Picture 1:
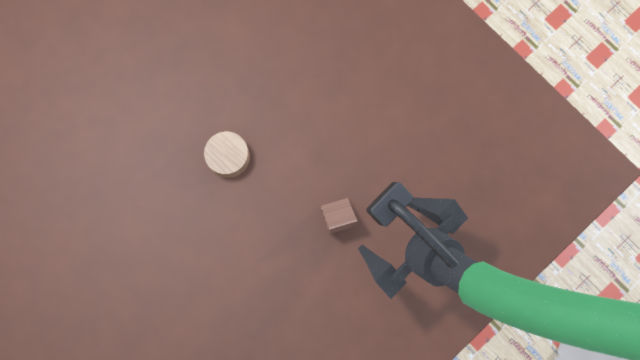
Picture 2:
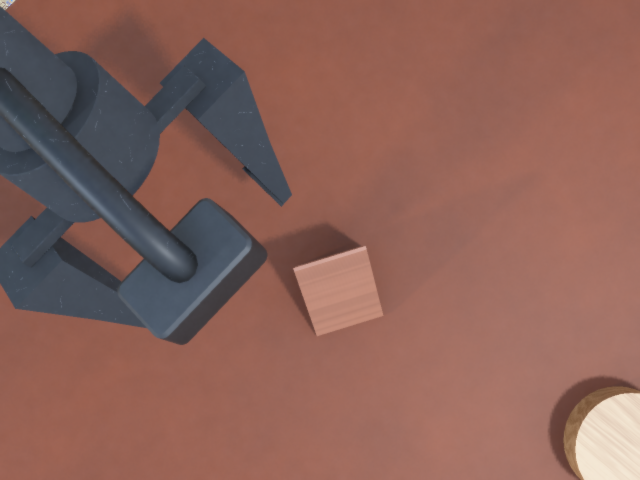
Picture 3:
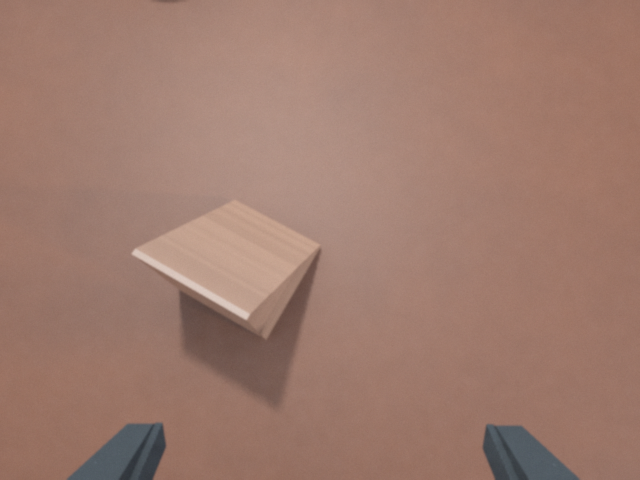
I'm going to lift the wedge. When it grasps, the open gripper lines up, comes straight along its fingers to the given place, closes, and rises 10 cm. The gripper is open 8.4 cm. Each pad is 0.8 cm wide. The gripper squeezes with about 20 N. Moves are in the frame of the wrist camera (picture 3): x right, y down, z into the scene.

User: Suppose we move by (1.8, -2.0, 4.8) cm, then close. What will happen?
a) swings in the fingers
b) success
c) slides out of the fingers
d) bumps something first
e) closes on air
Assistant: d

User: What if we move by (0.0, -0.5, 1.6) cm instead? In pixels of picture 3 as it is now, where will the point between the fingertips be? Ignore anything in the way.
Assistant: (323, 395)

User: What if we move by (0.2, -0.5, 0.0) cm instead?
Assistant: (331, 415)

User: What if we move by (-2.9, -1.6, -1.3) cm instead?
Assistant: (199, 391)
